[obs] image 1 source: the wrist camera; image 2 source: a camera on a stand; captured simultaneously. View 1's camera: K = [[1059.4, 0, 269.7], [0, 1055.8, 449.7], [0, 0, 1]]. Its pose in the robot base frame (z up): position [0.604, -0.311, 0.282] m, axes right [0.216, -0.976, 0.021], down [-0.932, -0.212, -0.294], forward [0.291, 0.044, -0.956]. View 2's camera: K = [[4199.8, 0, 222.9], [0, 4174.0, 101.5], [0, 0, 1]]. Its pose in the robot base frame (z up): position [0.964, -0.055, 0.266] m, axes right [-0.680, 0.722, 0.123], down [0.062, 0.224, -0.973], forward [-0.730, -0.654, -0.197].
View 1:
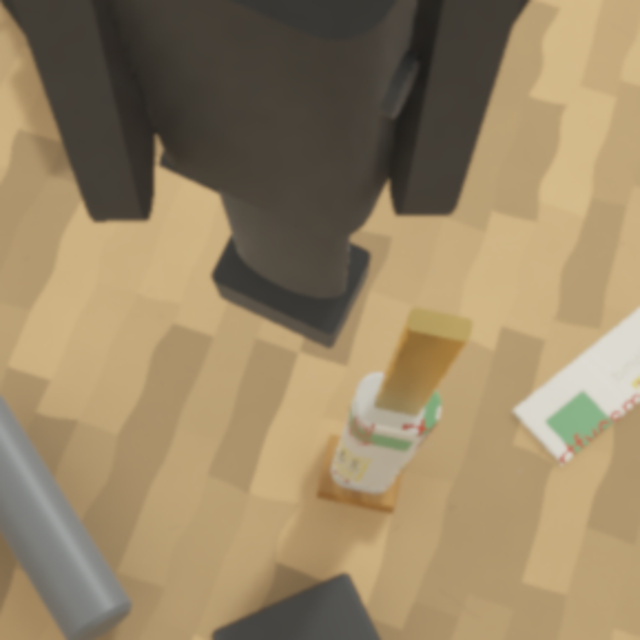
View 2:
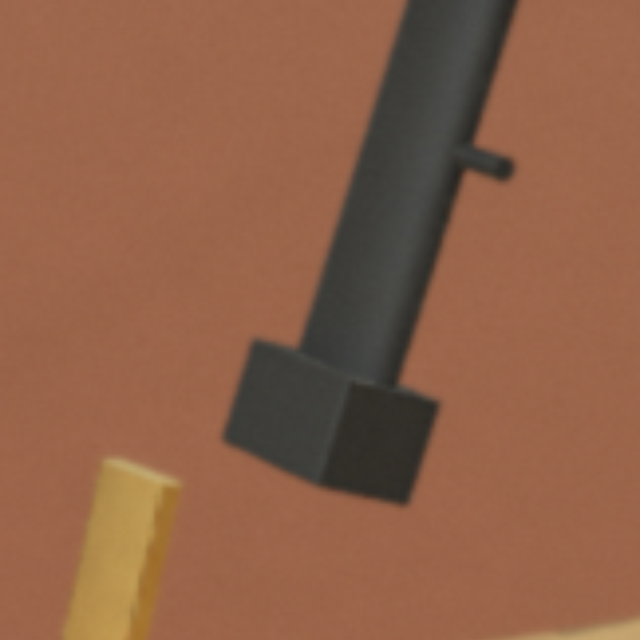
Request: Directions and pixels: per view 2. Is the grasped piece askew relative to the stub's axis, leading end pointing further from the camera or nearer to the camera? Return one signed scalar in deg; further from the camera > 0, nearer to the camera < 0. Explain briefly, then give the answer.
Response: If it were straight, the grasped piece would be seen about 80° from end-on
It's seen about 84° from end-on
Its tail end leans 84 - 80 = 4° further from the camera, so its leading end points nearer to the camera
Answer: -4
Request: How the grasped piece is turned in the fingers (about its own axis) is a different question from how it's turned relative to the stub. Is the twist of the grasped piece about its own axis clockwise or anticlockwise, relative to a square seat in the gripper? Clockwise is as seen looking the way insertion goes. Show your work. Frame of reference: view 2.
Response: Across its leading end, its midline runs from [266, 463] to [360, 484]
Square in the fingers, that would run from [286, 472] to [339, 475]
So it's rolled about 27° clockwise
Answer: clockwise
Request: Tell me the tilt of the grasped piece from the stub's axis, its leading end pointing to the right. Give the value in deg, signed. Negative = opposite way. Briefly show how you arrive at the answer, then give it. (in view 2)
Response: Leading end at [313, 474]
30 mm back along its center line: [406, 176]
If it were straight, that would be at [382, 171]
The difference has a component of 25.9 px to the right
At about 10.52 px/mm, that's 25.9 / 10.52 = 2.5 mm
Its tail end leans asin(2.5 / 30) = 5° that way, so its leading end points to the left
Answer: -5
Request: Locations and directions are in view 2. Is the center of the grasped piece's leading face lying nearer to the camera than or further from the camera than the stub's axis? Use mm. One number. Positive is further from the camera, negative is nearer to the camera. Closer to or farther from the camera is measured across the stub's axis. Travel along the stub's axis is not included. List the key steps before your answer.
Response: View 2: leading end at [313, 474], stub at [141, 471]
View 1: leading end at [293, 284], stub at [440, 324]
Let g be the gap along the axis, d the offset away from view 2's camera, and s the offset to the right in view 2
s ≈ 16.4 mm
In view 2 it looks 3.3 mm out along the axis: 0.98 g + 0.19 d = 3.3
In view 1 it looks -19.8 mm across the axis (right is positive): 0.83 d - 0.56 s = -19.8
Solving: g = 5.8 mm, d = -12.8 mm
Answer: -12.8
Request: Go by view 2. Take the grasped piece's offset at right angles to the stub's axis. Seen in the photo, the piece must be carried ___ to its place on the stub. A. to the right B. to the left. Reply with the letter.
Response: B
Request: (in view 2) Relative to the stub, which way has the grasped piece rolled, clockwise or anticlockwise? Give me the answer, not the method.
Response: clockwise
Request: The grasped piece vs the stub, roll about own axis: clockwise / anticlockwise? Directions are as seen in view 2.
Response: clockwise
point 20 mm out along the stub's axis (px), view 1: [465, 277]
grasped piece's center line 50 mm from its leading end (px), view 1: [276, 155]
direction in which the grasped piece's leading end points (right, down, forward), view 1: [0.05, 0.07, 1.00]
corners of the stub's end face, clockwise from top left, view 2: [98, 459], [121, 459], [184, 484], [161, 484]
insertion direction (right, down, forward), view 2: [-0.21, 0.97, 0.10]
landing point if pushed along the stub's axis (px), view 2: [300, 532]
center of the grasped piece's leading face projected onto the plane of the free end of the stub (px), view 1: [292, 298]
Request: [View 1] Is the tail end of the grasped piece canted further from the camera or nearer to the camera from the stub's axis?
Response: nearer
